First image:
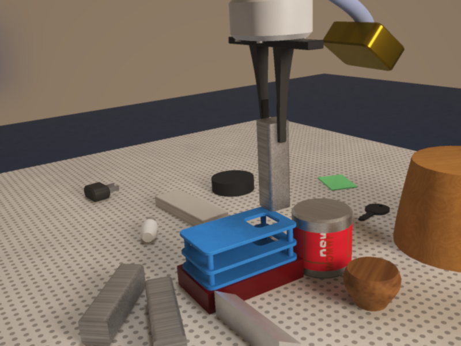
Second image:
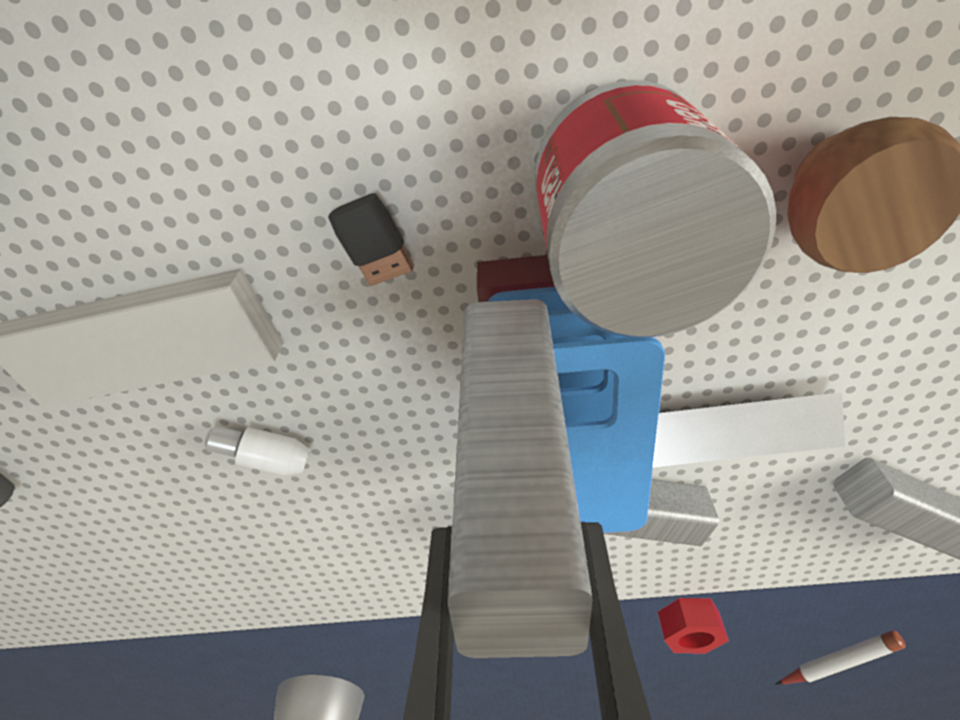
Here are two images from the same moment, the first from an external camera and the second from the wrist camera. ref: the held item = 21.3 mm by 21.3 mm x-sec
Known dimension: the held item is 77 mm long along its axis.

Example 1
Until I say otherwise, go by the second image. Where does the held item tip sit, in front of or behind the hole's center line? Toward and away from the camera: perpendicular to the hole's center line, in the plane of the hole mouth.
In front
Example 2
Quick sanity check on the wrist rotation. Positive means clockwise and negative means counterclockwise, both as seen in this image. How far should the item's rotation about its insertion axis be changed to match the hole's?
-3°
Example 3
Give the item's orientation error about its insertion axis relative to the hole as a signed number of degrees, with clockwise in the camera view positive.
3°
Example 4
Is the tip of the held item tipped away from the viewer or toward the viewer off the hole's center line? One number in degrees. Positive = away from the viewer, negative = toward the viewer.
0
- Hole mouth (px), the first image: (261, 220)
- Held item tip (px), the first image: (274, 205)
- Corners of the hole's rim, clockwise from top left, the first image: (243, 219), (265, 212), (280, 220), (258, 227)
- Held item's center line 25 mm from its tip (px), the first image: (274, 179)
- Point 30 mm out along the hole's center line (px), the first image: (260, 186)
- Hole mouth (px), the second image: (576, 402)
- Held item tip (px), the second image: (506, 335)
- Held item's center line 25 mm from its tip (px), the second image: (509, 399)
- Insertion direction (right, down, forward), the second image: [0.01, -0.62, 0.78]
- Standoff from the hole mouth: 0.2 mm
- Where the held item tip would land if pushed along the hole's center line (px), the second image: (506, 334)
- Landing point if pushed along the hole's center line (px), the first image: (274, 205)
